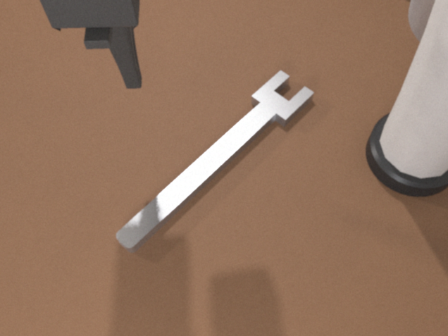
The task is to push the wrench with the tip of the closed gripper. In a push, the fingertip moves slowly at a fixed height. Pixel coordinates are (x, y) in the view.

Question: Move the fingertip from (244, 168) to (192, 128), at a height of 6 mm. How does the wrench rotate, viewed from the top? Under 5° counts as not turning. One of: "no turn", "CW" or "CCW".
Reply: CW
